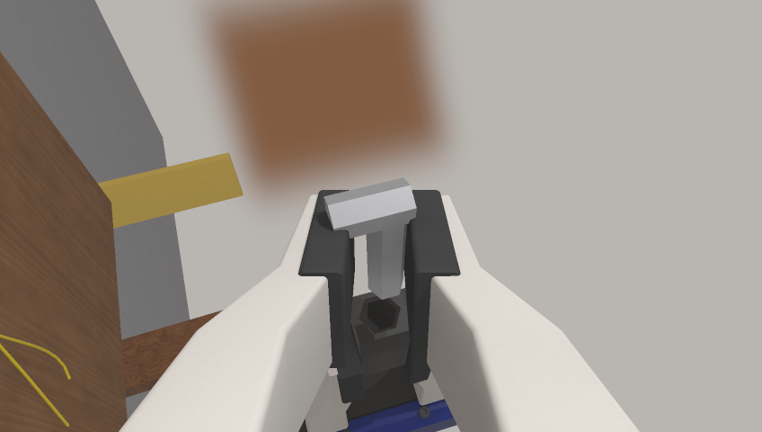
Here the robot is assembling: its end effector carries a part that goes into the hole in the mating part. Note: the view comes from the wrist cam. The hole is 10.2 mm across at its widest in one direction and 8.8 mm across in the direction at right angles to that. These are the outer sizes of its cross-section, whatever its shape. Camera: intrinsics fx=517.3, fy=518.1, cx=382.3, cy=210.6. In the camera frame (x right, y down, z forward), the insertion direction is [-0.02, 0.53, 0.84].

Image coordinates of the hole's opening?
[379, 313]

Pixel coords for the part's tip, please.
[385, 284]

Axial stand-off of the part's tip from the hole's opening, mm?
17.8 mm

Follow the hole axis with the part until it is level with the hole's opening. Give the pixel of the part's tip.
[384, 310]

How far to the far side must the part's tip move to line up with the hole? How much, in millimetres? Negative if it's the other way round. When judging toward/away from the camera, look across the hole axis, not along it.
-1.1

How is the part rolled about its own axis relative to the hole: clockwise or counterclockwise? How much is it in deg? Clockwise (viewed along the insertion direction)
Counterclockwise, 1°

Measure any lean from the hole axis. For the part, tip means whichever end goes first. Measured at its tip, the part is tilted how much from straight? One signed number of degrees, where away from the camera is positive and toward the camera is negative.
-3°

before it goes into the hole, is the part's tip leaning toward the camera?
yes

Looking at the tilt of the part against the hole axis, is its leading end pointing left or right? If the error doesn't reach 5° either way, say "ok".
ok

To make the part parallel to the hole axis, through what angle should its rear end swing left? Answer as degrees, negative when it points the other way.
-1
